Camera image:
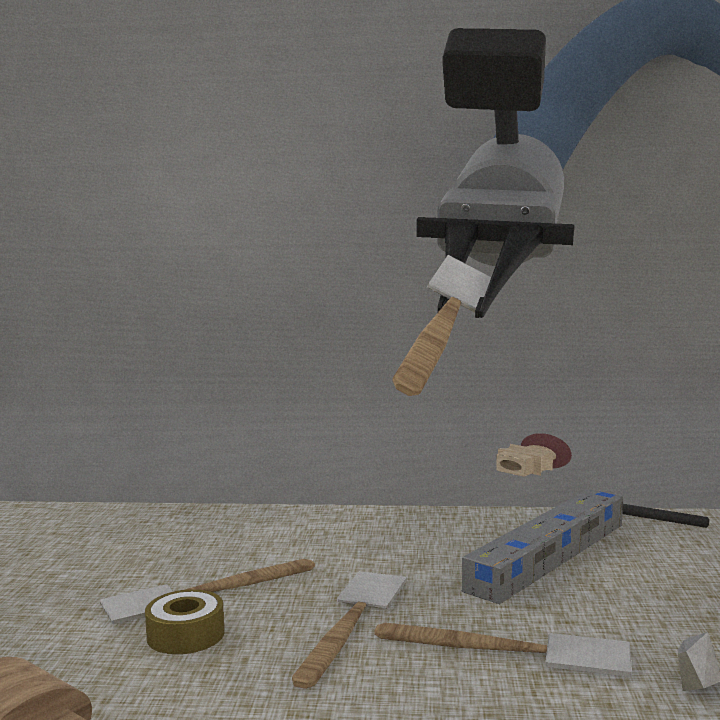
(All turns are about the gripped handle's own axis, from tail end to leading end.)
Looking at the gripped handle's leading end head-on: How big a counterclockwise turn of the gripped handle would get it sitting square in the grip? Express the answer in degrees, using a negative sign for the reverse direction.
24
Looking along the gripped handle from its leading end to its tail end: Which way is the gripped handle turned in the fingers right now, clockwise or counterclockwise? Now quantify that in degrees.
Clockwise, 24°
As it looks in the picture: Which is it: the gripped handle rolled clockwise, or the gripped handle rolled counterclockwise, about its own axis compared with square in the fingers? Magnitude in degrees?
Clockwise, 24°
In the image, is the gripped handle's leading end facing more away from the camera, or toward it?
Toward
